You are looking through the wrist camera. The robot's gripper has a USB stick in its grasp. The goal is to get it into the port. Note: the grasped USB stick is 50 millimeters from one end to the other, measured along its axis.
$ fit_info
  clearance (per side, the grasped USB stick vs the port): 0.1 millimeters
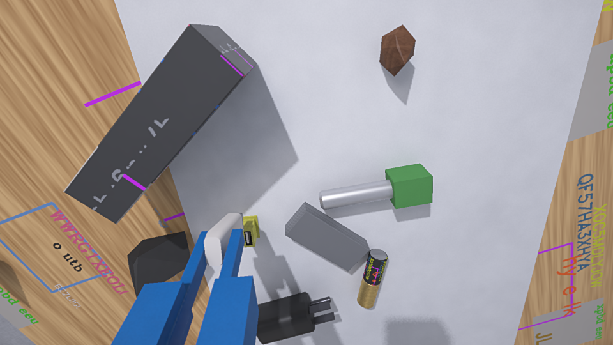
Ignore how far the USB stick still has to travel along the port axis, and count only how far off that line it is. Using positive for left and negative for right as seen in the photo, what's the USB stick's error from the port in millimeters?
+8 mm
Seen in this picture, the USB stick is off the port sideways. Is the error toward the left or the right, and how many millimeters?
Toward the left, 8 mm
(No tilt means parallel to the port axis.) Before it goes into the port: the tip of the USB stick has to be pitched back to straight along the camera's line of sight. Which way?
Toward the lens
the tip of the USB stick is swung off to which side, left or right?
right
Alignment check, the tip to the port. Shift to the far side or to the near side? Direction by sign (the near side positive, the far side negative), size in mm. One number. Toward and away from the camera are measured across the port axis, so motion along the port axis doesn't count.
-15
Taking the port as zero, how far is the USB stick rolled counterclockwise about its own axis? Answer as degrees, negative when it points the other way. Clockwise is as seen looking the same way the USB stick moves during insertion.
0.0
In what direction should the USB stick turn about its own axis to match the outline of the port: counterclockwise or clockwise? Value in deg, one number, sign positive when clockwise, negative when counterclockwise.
0.0
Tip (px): (239, 221)
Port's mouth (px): (248, 238)
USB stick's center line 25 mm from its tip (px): (228, 234)
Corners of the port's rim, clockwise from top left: (243, 231), (250, 231), (252, 245), (246, 245)
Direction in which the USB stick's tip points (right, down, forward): [0.06, -0.14, 0.99]
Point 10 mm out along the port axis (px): (246, 247)
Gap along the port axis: 3 mm
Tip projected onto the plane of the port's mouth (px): (240, 218)
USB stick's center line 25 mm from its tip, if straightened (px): (233, 245)
